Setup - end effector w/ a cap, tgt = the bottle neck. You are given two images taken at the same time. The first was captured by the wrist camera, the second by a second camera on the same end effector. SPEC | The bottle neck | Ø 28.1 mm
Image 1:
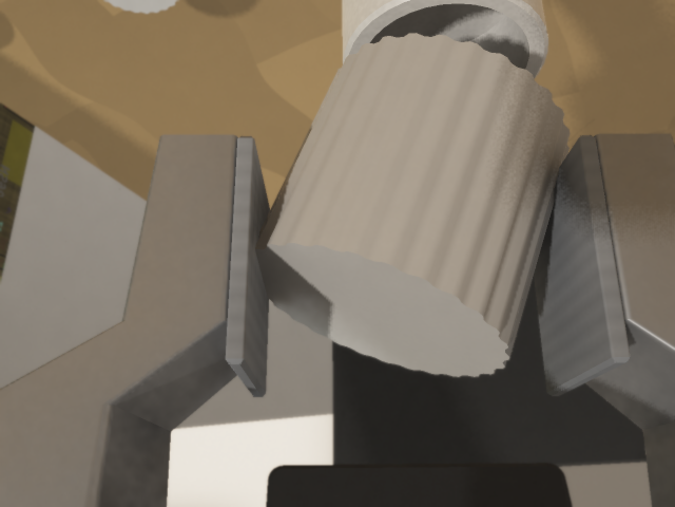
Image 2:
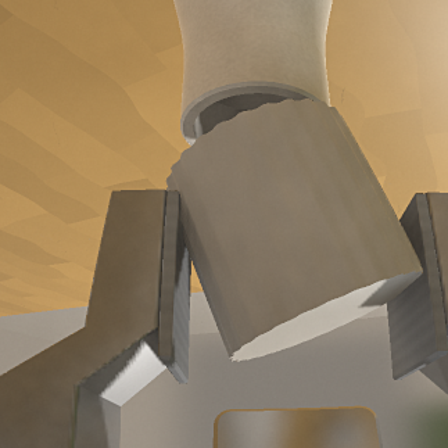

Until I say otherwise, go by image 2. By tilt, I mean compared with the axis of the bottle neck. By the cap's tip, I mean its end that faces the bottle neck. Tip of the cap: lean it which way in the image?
Right
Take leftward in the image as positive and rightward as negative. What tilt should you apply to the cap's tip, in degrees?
-21.3°
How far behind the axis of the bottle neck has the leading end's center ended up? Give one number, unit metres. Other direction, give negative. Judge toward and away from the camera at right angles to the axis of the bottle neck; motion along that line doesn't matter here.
-0.0026
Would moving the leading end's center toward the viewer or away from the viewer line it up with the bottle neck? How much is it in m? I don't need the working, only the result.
away, 0.0026 m
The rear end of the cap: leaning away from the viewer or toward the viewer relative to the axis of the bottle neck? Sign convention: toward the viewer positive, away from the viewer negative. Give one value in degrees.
-1.1
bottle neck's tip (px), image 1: [443, 66]
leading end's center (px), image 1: [445, 125]
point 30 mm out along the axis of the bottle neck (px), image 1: [461, 264]
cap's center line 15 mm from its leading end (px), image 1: [411, 215]
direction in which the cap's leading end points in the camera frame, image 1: [0.36, -0.85, 0.39]
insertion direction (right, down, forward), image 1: [0.00, -0.91, 0.41]
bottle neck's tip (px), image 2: [256, 130]
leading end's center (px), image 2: [257, 161]
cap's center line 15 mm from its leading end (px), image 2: [292, 236]
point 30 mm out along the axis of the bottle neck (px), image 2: [258, 288]
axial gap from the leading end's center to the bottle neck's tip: 0.0081 m
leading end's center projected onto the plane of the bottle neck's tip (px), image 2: [256, 123]
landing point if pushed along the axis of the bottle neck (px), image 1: [441, 78]
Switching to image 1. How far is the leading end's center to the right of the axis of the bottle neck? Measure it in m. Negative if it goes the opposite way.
-0.0005
